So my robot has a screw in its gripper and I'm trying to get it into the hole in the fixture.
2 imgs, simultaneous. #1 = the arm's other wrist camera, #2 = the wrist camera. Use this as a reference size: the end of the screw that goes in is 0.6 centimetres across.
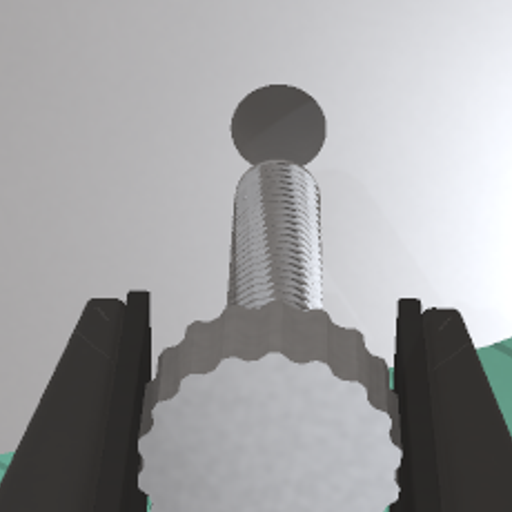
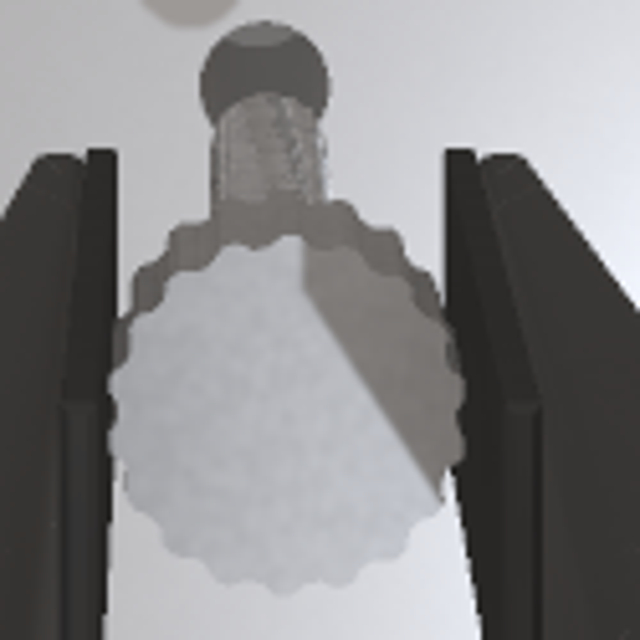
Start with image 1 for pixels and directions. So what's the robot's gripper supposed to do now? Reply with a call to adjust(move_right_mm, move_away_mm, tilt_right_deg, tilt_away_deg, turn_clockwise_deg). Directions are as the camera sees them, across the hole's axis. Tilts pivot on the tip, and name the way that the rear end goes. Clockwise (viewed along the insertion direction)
adjust(-0.1, -0.1, 0, 0, 0)
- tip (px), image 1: (277, 196)
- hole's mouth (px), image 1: (278, 128)
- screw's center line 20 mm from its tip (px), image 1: (273, 340)
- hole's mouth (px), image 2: (264, 86)
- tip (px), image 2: (267, 150)
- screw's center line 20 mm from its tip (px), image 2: (277, 291)
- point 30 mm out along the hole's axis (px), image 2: (278, 283)
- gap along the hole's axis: 11 mm
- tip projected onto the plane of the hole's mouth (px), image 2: (263, 85)
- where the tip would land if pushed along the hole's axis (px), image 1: (279, 130)
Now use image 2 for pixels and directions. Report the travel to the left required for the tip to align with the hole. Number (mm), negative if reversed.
0
